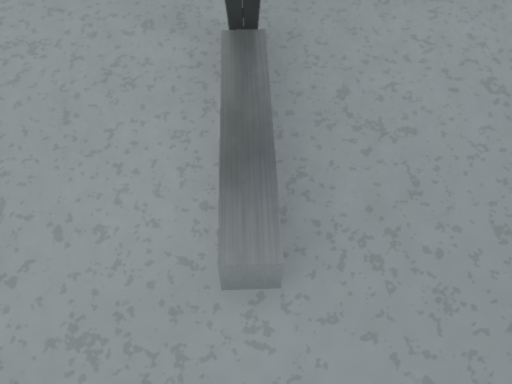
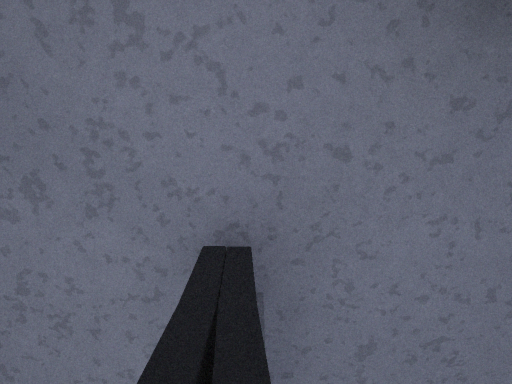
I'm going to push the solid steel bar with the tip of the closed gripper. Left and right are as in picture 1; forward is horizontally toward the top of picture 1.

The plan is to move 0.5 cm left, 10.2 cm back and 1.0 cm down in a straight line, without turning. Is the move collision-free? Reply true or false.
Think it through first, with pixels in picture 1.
Path of the gripper's tip: (243, 35) to (232, 152)
Height above the table: 0.9 cm to -0.1 cm
After 0.9 cm, a finger hits the solid steel bar at (243, 30).
Answer: false
